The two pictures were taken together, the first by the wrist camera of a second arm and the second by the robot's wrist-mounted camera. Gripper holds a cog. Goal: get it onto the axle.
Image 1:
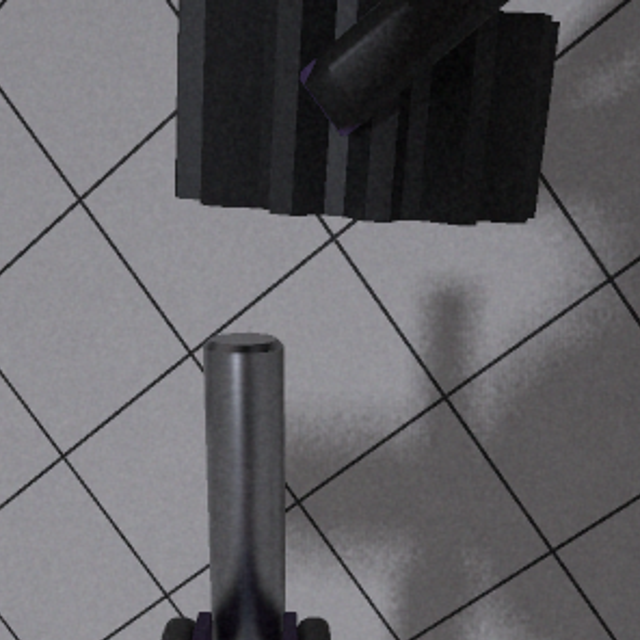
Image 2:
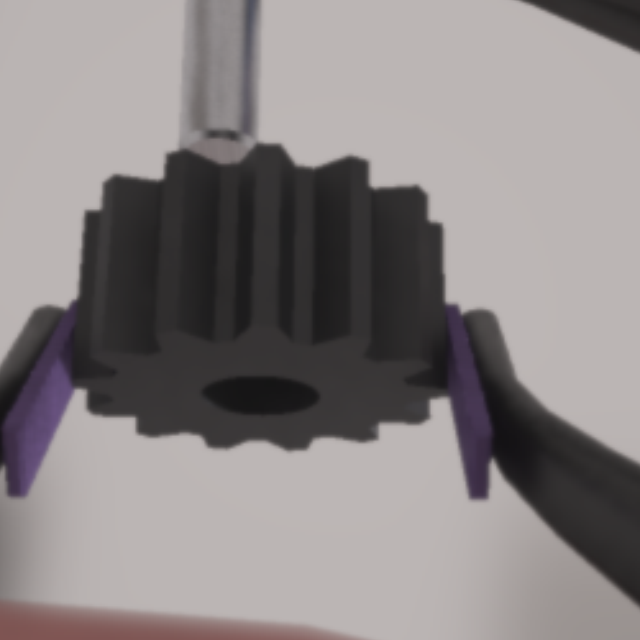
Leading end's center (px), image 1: (354,206)
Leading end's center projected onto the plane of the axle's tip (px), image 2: (267,104)
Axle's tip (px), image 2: (218,153)
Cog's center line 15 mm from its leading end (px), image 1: (367,30)
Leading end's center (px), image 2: (264,231)
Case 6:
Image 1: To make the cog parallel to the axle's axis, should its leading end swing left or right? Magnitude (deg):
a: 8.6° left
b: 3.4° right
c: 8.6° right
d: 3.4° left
b
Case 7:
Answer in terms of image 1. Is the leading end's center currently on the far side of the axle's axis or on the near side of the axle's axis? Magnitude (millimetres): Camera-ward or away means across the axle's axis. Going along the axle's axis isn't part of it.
Near side, 5.6 mm
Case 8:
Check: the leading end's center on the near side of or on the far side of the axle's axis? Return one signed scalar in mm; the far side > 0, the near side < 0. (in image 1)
-5.6
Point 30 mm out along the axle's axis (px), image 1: (237,13)
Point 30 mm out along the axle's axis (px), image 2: (208,430)
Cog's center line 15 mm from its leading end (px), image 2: (260,380)
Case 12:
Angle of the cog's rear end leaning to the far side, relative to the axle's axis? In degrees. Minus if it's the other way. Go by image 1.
-0.1
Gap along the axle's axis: 13.4 mm
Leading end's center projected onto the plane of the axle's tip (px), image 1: (352,348)
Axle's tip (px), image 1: (243,338)
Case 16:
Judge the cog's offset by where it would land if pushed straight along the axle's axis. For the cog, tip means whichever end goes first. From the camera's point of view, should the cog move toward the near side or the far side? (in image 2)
Toward the far side.
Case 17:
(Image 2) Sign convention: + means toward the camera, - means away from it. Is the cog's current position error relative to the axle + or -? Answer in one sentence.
The error is +.
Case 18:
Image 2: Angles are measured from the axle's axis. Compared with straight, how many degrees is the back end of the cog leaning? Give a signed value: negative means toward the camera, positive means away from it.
-3.4°
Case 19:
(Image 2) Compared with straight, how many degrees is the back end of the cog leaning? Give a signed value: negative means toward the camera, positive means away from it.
-3.4°
